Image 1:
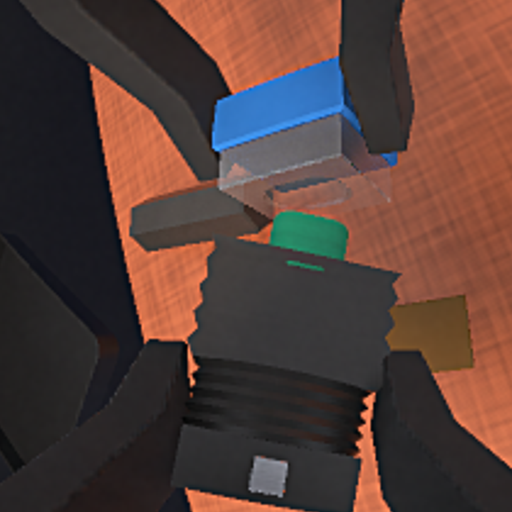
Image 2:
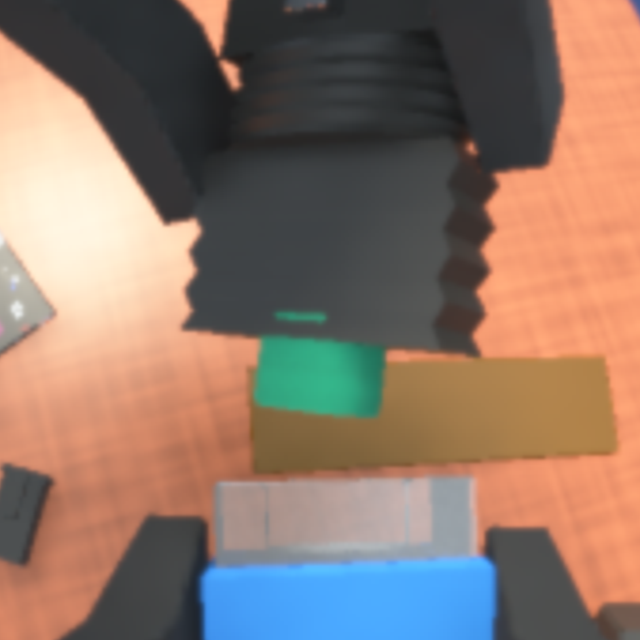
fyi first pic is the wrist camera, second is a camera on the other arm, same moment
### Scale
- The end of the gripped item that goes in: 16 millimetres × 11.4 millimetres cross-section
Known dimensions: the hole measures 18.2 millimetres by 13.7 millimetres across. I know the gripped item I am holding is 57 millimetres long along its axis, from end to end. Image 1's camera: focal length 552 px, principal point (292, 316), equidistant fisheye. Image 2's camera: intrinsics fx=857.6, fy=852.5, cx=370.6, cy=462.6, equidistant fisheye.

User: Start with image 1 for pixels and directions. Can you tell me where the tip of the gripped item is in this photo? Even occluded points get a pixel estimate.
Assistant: (311, 226)

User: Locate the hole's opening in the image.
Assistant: (307, 195)

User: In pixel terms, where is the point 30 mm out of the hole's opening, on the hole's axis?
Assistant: (307, 328)

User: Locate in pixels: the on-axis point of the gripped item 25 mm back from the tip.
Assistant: (289, 340)

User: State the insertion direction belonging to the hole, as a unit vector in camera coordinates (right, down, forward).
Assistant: [0.01, -0.98, 0.21]

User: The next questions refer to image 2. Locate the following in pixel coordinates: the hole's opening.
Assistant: (335, 479)

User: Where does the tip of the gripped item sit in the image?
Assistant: (316, 410)

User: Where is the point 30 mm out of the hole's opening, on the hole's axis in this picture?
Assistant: (329, 252)

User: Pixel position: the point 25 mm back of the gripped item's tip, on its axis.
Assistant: (337, 214)

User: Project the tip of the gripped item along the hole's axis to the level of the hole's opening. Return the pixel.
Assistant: (318, 480)

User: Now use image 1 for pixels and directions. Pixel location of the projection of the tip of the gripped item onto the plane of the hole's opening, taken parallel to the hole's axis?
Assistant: (311, 188)

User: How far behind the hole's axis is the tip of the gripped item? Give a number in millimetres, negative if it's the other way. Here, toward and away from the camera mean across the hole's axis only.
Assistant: -3.5

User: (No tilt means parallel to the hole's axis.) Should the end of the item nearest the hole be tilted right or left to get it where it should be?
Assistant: left

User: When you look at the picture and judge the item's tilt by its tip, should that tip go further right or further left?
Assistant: The tip should go further left.

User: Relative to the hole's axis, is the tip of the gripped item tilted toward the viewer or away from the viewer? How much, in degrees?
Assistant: 4 degrees away

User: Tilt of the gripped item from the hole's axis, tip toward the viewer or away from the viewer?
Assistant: Away

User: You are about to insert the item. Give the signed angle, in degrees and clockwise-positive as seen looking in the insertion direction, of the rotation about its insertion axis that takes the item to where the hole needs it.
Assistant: -38°
